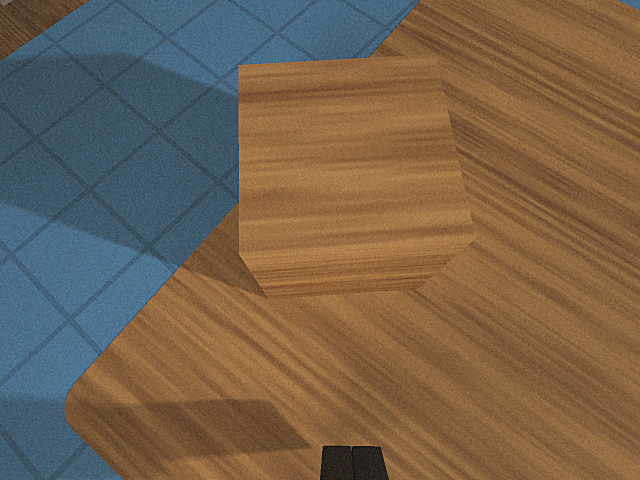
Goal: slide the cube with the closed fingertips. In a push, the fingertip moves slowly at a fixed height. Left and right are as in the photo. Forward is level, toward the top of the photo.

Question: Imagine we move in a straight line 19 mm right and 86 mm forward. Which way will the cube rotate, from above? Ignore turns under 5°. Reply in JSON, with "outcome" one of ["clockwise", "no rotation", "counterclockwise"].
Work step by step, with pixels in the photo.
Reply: The push goes from [351, 461] to [394, 202].
In the photo, it goes mostly up.
The center of mass is at [341, 192]. Projected to the push's height, it's at [339, 210].
The push's line passes right of the center of mass.
Pushing up, right of the center of mass, turns it counterclockwise.
Answer: {"outcome": "counterclockwise"}

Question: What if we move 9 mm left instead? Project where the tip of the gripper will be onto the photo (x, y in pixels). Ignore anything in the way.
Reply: [321, 461]

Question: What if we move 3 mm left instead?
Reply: [340, 461]
